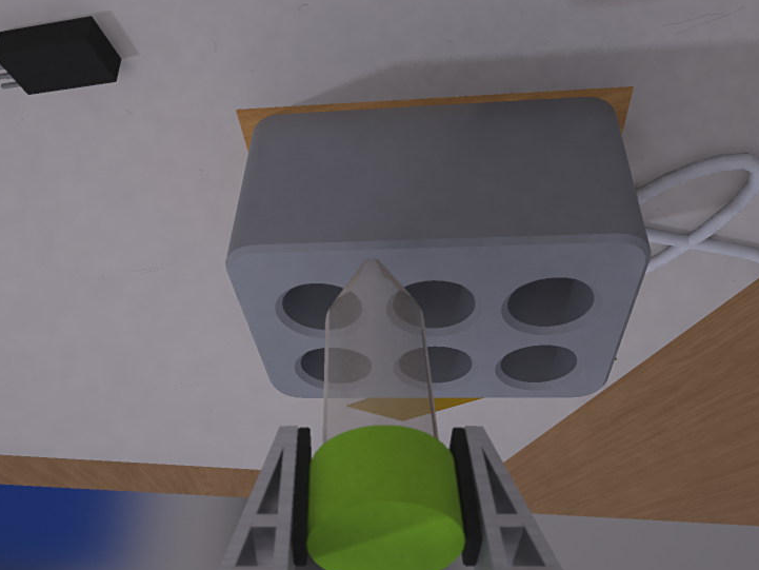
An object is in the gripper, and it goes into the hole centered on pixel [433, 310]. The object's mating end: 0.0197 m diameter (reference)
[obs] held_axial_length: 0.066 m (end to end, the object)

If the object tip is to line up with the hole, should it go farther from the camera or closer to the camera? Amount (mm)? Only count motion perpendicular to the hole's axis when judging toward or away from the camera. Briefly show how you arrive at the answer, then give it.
Tip at [371, 267], hole at [433, 310]
Gap along the axis ≈ 15.8 mm
Pushed straight in, it lands at [374, 214]
Its miss has a component of 94.4 px closer to the camera
Scale that way ≈ 2.53 px/mm
Offset = 94.4 / 2.53 = 37.3 mm
Answer: Farther, 37.3 mm
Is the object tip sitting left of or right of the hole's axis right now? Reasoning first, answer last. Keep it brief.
Tip at [371, 267], hole at [433, 310]
Gap along the axis ≈ 15.8 mm
Pushed straight in, it lands at [374, 214]
Its miss has a component of 60.2 px left
Scale that way ≈ 3.98 px/mm
Offset = 60.2 / 3.98 = 15.1 mm
Answer: Left
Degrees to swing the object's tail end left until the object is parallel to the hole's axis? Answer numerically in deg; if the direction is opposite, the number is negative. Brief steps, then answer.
Tip at [371, 267]
50 mm back along its center line: [381, 456]
If it were straight, that would be at [360, 485]
The difference has a component of 22.0 px right
At about 5.82 px/mm, that's 22.0 / 5.82 = 3.8 mm
Its tail end leans asin(3.8 / 50) = 4° that way, so its tip points left
Answer: 4
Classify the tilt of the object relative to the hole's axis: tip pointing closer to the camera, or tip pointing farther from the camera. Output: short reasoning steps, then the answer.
If it were straight, the object would be seen about 51° from end-on
It's seen about 39° from end-on
Its tail end leans 51 - 39 = 12° closer to the camera, so its tip points farther from the camera
Answer: Farther
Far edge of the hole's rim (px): [432, 333]
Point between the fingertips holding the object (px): [380, 439]
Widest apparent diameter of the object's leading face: 22 px
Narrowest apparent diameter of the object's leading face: 17 px
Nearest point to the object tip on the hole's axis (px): [434, 359]
